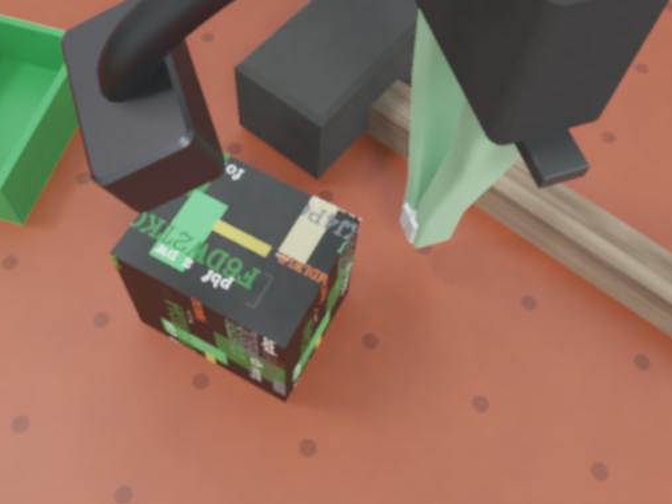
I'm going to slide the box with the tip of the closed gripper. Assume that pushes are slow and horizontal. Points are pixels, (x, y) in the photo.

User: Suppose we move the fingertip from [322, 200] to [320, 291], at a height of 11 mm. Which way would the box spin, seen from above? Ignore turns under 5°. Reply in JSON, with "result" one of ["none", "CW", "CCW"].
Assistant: {"result": "CW"}
